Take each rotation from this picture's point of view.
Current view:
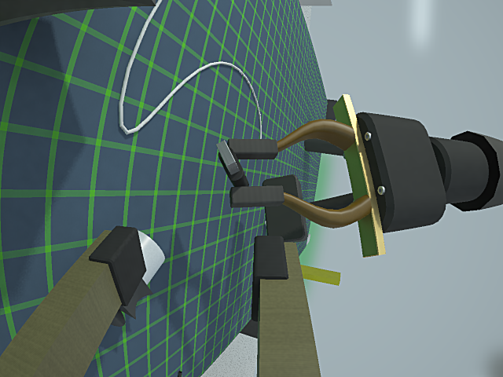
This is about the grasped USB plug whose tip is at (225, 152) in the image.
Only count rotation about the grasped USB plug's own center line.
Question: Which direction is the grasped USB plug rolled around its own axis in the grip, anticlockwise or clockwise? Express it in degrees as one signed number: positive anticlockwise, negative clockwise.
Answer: 21
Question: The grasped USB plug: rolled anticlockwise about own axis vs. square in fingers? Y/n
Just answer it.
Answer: yes
